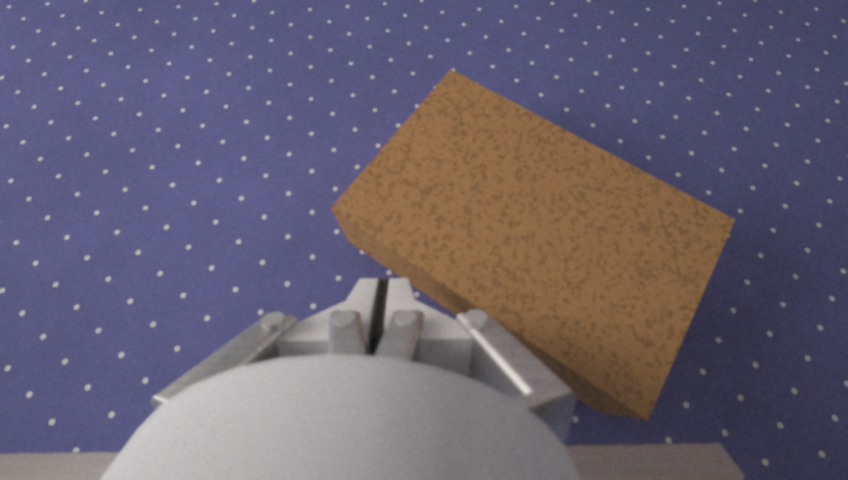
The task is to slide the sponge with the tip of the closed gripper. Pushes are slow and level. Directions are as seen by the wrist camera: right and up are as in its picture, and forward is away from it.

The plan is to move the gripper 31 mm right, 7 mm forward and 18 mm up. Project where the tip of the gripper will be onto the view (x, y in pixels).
[494, 240]

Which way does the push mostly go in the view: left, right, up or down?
right

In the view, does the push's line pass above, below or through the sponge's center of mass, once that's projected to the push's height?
Through it

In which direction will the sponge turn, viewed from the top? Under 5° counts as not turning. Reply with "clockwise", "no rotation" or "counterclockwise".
no rotation

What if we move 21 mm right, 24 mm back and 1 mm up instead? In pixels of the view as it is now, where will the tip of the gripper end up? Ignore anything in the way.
[473, 321]
